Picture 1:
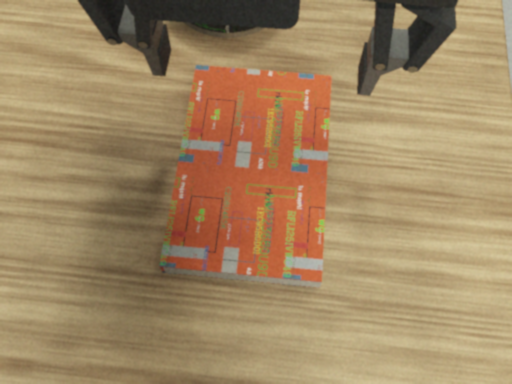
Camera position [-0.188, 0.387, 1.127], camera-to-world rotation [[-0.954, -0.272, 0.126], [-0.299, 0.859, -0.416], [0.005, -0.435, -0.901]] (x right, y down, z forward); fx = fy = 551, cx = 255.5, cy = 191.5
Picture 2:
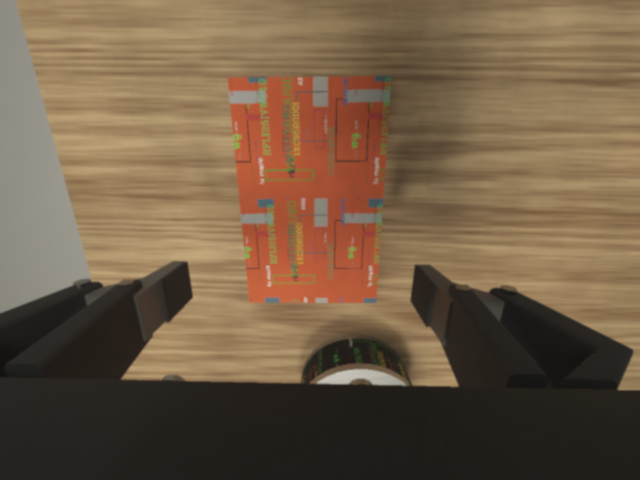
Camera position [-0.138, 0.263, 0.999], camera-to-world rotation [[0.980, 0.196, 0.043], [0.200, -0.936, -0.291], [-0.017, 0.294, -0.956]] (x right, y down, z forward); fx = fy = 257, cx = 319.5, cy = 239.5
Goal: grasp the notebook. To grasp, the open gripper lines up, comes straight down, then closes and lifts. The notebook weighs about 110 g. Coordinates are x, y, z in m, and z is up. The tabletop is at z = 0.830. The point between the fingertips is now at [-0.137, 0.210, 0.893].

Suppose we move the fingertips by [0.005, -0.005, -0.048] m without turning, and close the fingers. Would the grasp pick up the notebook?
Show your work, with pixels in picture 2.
Open fingertips: [235, 255] and [392, 257]
Their height above the table: 0.015 m
Way in: clear.
Between the pads: nothing. They close 0.004 m short of it.
Answer: No
